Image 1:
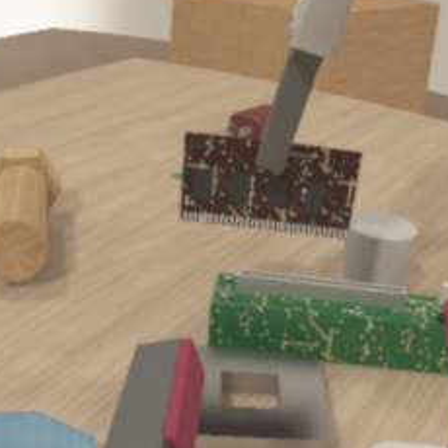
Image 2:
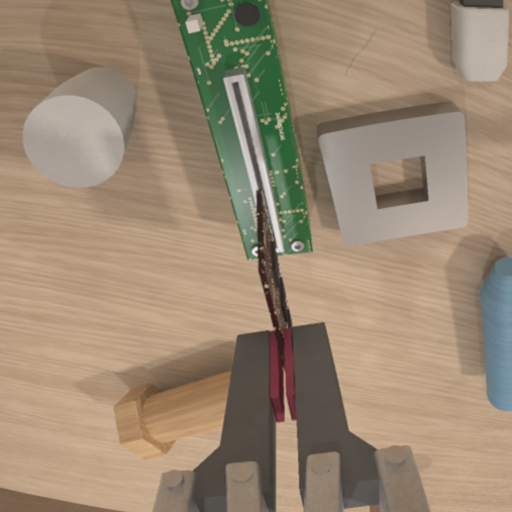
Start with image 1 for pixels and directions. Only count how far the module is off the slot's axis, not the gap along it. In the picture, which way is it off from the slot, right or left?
left

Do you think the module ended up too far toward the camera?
Yes

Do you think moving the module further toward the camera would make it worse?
Yes

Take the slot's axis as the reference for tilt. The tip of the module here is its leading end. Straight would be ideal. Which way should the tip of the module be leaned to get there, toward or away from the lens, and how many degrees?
Toward the lens, 2°
